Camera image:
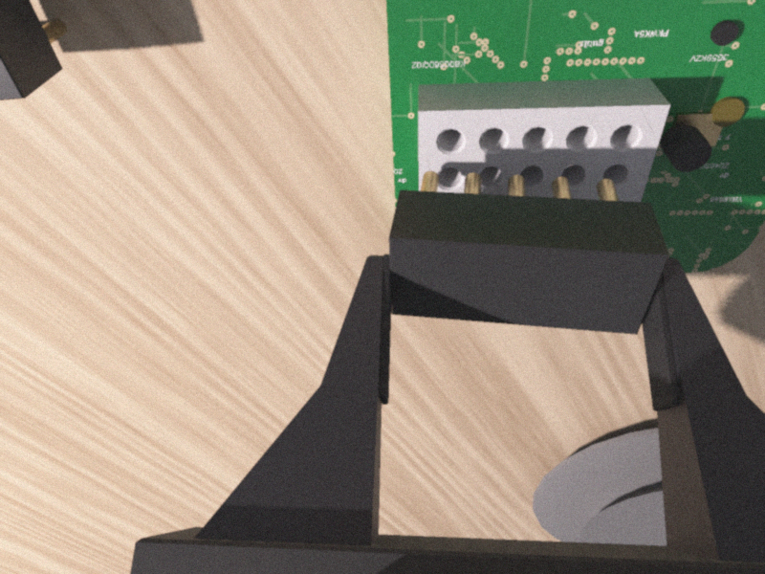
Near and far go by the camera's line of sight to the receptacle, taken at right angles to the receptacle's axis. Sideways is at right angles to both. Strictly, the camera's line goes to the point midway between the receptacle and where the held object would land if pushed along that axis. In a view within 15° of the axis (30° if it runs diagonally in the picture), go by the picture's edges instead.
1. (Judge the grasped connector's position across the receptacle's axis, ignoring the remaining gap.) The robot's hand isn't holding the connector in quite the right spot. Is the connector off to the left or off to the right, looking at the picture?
It's off to the left.
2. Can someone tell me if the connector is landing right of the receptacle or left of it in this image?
It's landing left of it.
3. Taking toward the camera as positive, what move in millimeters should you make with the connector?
4.5 mm
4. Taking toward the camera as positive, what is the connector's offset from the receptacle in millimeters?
-4.5 mm
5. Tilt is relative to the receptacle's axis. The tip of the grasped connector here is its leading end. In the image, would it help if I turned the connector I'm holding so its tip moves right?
No
